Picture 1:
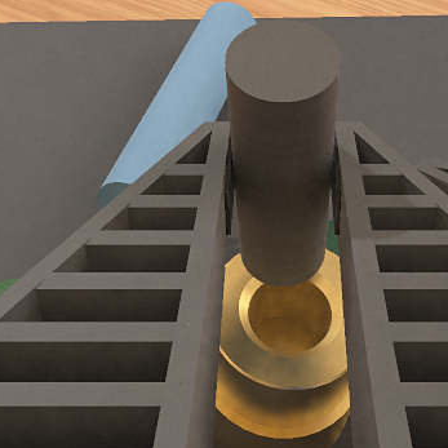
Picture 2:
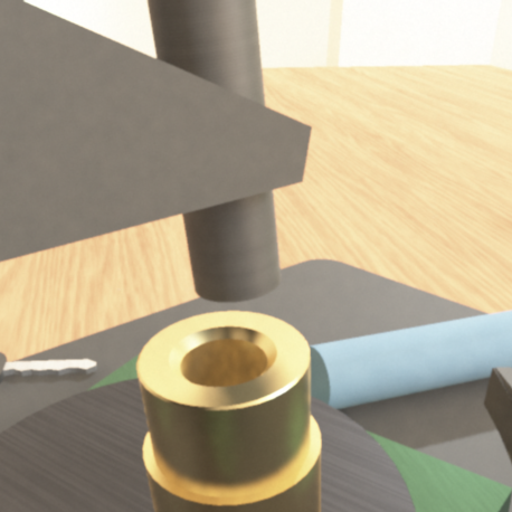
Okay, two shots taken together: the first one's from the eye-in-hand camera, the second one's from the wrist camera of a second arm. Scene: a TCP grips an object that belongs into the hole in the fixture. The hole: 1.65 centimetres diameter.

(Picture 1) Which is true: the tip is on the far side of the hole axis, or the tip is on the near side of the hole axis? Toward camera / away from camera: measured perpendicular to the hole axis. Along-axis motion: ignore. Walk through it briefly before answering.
Picture 1: tip at [282, 249], hole at [290, 309]
Picture 2: tip at [237, 283], hole at [222, 354]
Let g be the gap along the axis, d the offset away from picture 1's camera, and s the offset to the right in picture 1
s ≈ -3.6 mm
In picture 1 it looks 10.5 mm out along the axis: 0.46 g + 0.89 d + 0.02 s = 10.5
In picture 2 it looks 12.7 mm out along the axis: 0.83 g + 0.22 d - 0.51 s = 12.7
Solving: g = 11.5 mm, d = 5.9 mm
=> far side
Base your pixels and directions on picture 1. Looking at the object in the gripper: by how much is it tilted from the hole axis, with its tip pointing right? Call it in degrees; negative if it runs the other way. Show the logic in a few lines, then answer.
Tip at [282, 249]
30 mm back along its center line: [282, 149]
If it were straight, that would be at [299, 150]
The difference has a component of 16.2 px left
At about 6.35 px/mm, that's 16.2 / 6.35 = 2.6 mm
Its back end leans asin(2.6 / 30) = 5° that way, so its tip points right
=> 5
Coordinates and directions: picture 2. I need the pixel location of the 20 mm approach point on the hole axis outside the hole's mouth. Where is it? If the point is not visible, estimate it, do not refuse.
[212, 255]
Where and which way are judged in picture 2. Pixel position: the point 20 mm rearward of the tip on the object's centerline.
[223, 172]
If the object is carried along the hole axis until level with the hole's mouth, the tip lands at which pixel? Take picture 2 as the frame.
[241, 336]
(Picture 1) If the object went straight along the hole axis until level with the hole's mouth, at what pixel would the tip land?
[277, 279]
